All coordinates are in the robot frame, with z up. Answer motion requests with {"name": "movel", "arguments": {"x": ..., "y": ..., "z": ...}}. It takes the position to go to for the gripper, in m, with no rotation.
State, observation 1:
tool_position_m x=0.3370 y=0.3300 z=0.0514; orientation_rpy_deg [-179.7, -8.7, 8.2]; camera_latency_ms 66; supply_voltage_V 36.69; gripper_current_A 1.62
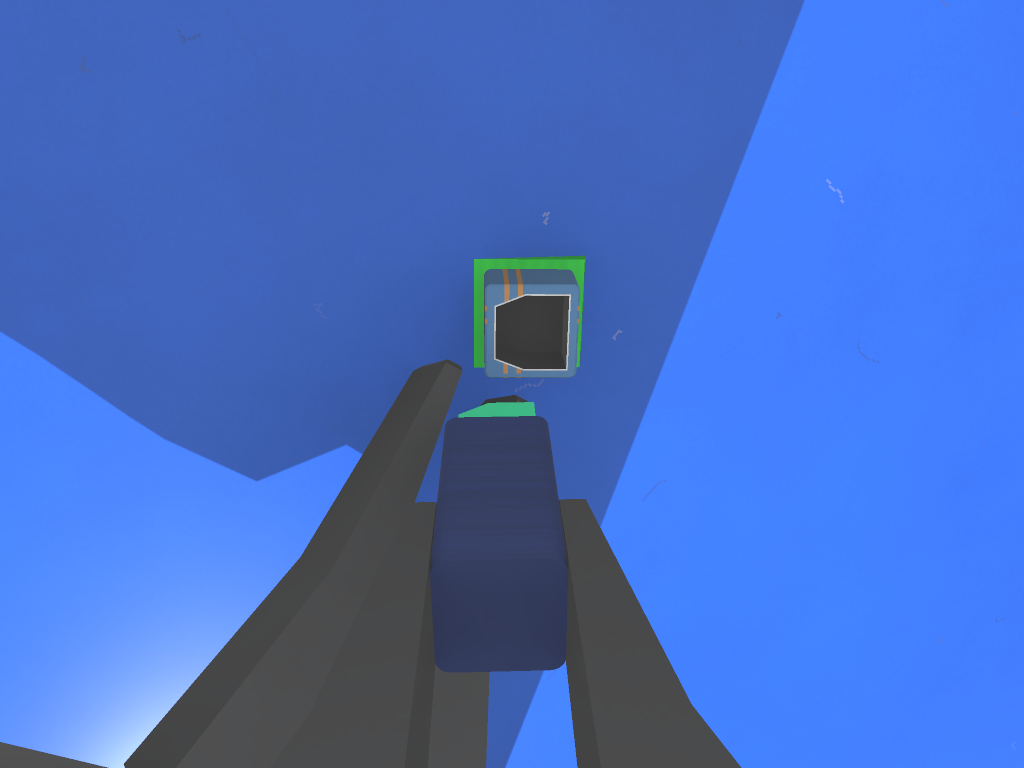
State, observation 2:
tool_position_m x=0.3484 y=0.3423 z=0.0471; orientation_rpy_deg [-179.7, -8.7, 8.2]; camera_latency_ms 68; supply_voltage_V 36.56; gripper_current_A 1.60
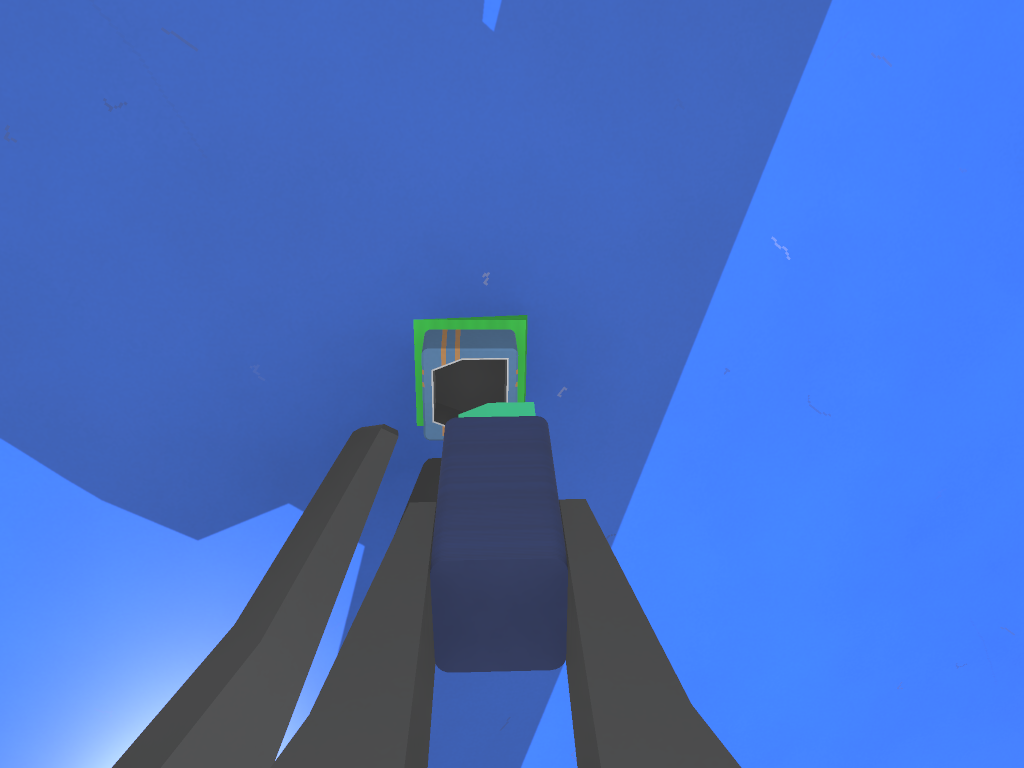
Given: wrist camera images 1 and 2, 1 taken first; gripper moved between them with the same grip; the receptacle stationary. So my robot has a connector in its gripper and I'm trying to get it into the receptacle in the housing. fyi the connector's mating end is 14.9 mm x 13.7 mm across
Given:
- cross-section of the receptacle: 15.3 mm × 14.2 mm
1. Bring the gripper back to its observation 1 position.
{"name": "movel", "arguments": {"x": 0.3370, "y": 0.3300, "z": 0.0514}}
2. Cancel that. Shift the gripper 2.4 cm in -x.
{"name": "movel", "arguments": {"x": 0.3244, "y": 0.3423, "z": 0.0471}}
